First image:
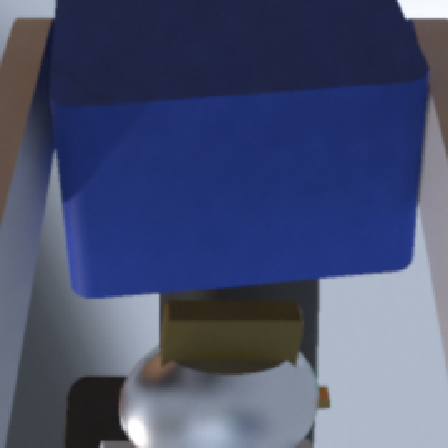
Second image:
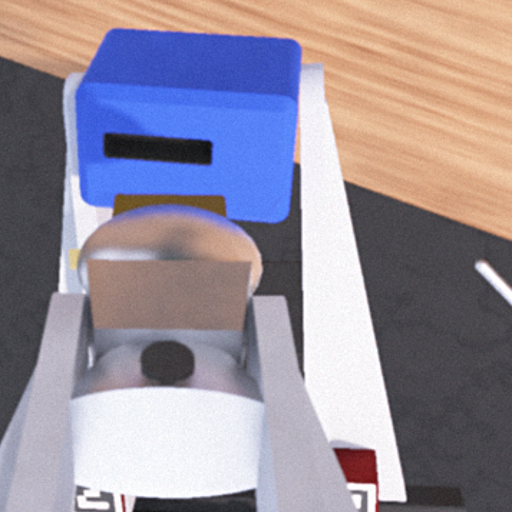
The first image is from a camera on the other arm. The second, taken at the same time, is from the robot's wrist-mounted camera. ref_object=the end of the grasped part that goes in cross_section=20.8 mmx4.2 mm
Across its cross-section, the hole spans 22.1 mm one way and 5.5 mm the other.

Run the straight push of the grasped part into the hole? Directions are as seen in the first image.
Not yet. Swing the grasped part's tail end 7.5° right, pivoting on its tip. Shift the grasped part 5.0 mm right and 1.8 mm away from the camera. Then guide it straight in.

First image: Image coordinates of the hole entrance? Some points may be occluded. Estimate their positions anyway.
(268, 207)

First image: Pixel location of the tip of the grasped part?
(234, 310)

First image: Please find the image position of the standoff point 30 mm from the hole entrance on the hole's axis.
(267, 356)

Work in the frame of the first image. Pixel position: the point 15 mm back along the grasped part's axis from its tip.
(223, 382)

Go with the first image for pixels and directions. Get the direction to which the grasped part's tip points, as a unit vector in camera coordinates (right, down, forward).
[0.12, -0.89, -0.44]

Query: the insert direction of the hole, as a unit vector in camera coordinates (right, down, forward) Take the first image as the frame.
[-0.01, -0.88, -0.47]

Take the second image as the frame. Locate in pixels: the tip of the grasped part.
(169, 203)

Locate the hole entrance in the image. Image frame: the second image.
(157, 149)

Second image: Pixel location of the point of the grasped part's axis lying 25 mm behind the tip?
(168, 284)

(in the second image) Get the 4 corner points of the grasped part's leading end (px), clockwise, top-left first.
(117, 193), (222, 194), (222, 212), (117, 211)

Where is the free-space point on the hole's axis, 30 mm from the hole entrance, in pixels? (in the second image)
(131, 229)

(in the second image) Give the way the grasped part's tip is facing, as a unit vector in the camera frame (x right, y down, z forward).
[0.03, -0.56, 0.83]

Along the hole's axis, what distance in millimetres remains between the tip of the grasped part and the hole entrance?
18.3 mm

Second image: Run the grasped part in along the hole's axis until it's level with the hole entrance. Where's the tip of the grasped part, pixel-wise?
(182, 156)

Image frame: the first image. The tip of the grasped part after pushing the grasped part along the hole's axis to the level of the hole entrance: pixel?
(233, 216)
